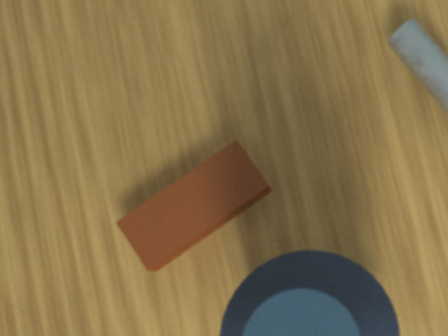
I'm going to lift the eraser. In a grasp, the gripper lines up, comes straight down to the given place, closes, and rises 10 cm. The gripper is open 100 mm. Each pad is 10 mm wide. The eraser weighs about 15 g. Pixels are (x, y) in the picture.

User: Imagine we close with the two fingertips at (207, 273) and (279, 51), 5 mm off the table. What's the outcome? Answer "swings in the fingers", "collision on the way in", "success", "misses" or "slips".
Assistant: slips
